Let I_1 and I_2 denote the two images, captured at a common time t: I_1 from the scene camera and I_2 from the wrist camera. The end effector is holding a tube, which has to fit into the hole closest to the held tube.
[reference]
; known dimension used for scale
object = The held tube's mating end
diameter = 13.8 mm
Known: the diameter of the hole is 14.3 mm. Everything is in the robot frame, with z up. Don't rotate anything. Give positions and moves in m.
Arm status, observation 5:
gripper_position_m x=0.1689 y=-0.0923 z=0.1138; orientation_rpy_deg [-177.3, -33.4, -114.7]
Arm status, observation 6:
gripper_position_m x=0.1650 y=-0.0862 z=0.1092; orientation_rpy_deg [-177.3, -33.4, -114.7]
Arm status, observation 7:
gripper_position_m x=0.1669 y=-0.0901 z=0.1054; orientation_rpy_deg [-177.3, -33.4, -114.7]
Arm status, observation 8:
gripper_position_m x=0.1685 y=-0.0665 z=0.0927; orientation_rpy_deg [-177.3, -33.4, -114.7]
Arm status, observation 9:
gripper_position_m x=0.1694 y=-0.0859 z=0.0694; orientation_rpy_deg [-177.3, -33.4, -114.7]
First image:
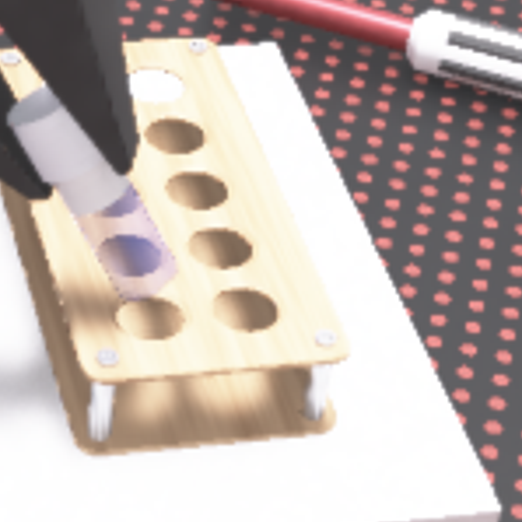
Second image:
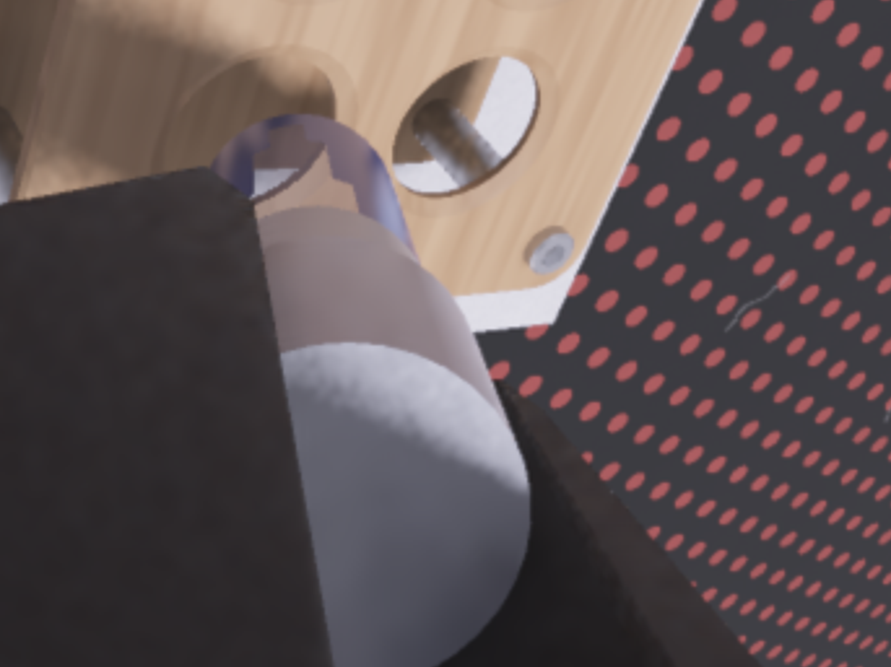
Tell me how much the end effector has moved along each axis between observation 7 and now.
x=0.0025 y=0.0042 z=-0.0360
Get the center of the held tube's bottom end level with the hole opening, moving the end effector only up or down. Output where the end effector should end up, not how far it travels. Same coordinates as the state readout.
x=0.1694 y=-0.0859 z=0.0609
